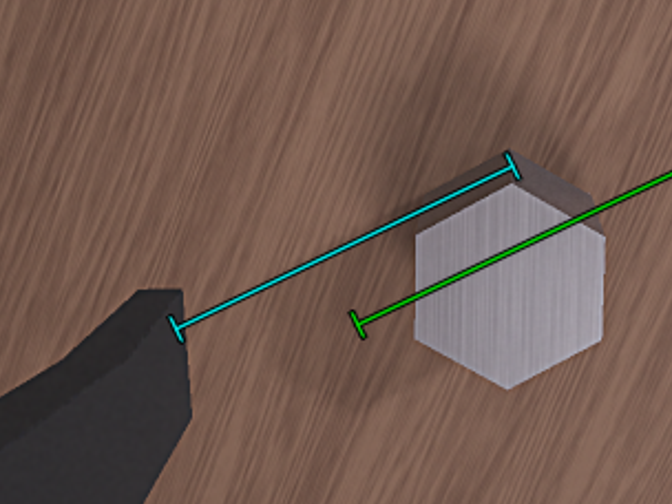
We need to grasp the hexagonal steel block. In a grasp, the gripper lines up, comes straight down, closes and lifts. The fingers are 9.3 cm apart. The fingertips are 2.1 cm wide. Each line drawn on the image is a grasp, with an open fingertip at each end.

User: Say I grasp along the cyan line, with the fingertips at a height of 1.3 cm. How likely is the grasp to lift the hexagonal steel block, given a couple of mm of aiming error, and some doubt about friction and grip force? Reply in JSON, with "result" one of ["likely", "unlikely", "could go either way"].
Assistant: {"result": "unlikely"}
